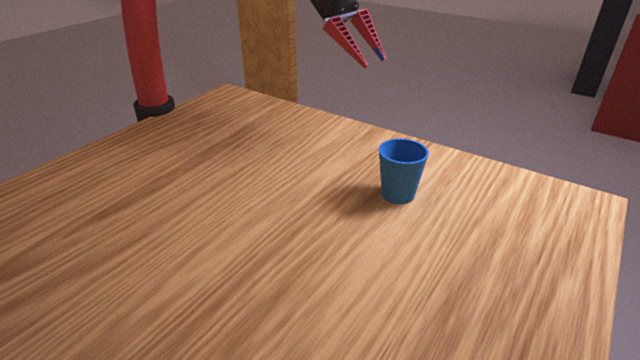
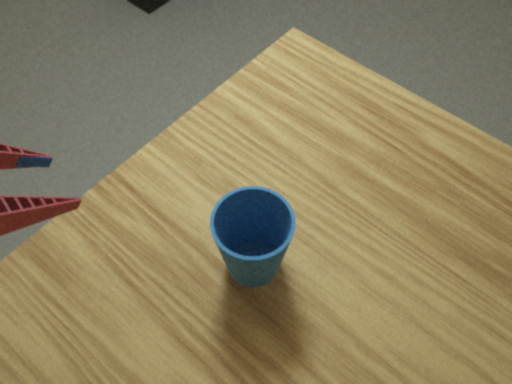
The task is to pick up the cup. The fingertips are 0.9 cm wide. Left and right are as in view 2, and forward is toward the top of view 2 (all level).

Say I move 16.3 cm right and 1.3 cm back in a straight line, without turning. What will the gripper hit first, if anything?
Nothing
